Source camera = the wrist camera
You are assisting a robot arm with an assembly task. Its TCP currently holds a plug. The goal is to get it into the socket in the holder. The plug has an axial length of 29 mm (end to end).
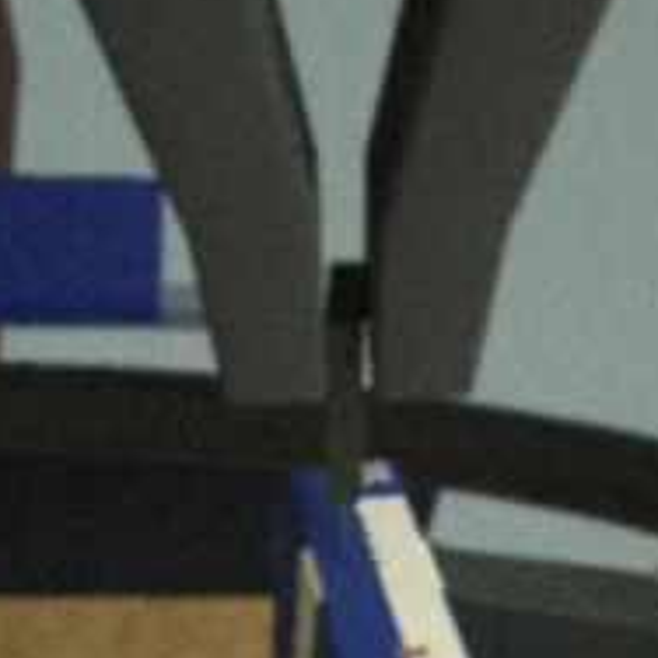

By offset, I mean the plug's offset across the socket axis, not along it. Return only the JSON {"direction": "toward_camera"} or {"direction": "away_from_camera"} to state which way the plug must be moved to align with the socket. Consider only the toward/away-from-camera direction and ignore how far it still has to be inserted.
{"direction": "toward_camera"}
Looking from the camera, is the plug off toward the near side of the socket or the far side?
Far side
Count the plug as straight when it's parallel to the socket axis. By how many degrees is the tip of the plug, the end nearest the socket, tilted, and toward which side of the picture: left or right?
3.8° to the right
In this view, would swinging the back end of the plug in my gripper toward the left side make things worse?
Yes
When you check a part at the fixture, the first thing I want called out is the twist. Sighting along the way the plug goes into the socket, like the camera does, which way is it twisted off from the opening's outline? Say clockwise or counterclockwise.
clockwise
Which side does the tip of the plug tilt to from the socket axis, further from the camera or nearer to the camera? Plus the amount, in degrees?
further, 3.0 deg
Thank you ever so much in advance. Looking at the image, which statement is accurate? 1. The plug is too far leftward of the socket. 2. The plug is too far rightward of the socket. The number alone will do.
1
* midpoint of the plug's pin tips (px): (345, 523)
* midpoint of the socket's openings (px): (368, 540)
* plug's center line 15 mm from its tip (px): (345, 412)
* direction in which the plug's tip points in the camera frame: [0.02, 0.68, 0.73]
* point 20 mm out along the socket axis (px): (384, 384)
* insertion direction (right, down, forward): [-0.05, 0.72, 0.70]
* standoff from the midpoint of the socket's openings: 1.0 mm
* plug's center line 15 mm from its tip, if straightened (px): (355, 408)
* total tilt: 4.8 deg
